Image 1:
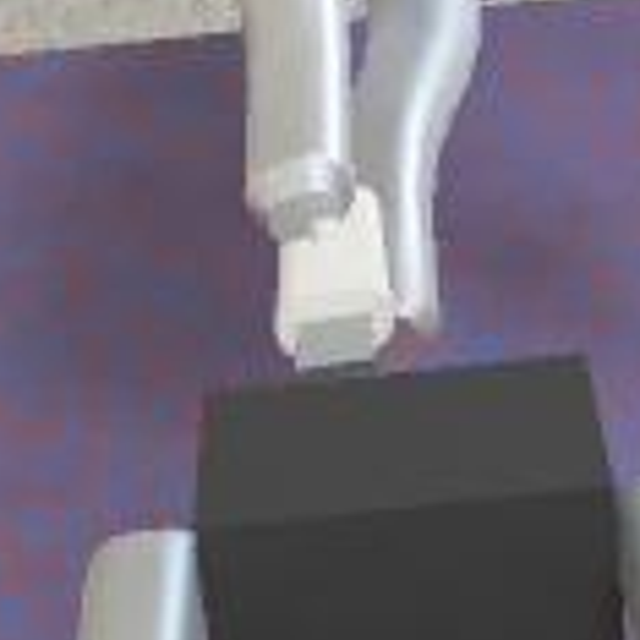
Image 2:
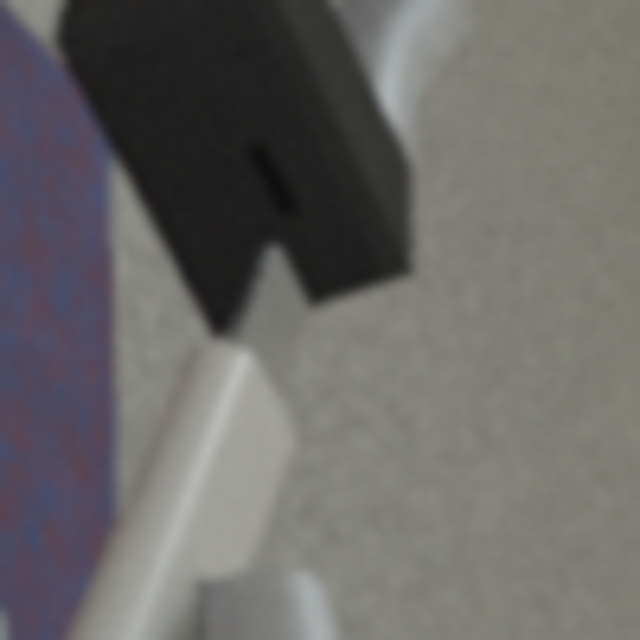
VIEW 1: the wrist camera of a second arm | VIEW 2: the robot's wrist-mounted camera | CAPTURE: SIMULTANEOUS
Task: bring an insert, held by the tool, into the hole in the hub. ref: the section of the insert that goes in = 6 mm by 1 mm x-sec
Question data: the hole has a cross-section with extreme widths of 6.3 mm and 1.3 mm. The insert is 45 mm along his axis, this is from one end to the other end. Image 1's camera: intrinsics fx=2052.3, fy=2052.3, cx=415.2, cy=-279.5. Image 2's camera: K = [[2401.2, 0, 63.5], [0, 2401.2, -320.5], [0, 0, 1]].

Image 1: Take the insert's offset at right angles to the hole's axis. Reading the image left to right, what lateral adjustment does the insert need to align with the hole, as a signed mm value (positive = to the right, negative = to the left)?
+2.7 mm
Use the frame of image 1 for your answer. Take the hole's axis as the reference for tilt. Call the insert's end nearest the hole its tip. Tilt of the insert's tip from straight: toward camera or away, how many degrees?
Toward, 15°
